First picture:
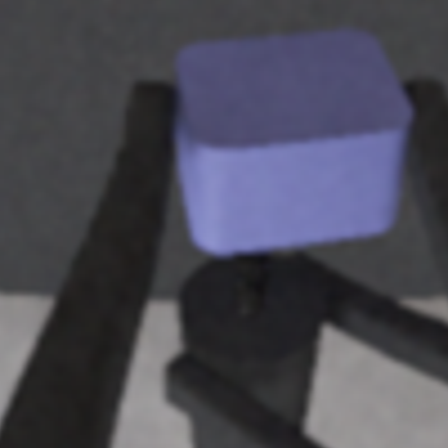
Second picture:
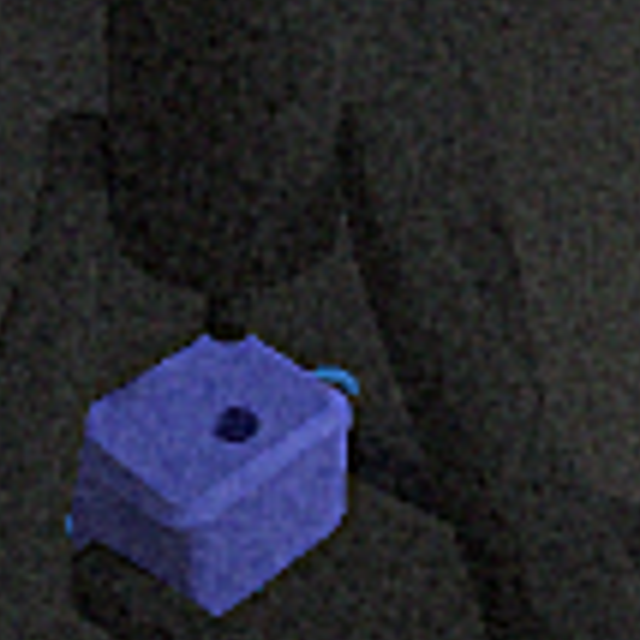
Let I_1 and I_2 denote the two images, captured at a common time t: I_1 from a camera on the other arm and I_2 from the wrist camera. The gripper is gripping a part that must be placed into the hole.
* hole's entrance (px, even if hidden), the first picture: (286, 216)
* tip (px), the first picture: (253, 241)
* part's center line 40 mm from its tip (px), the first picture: (249, 368)
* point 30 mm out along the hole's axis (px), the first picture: (278, 324)
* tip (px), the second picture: (229, 330)
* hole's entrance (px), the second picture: (234, 424)
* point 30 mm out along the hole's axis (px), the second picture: (232, 250)
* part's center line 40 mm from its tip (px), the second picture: (221, 72)
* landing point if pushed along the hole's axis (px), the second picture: (229, 390)
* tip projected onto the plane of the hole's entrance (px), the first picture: (255, 197)

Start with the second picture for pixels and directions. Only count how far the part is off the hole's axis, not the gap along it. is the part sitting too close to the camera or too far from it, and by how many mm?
too far from the camera, 6.8 mm

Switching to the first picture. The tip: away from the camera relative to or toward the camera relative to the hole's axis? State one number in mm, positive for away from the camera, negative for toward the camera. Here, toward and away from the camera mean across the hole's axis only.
+4.1

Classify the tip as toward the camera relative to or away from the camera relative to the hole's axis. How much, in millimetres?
away, 4.1 mm
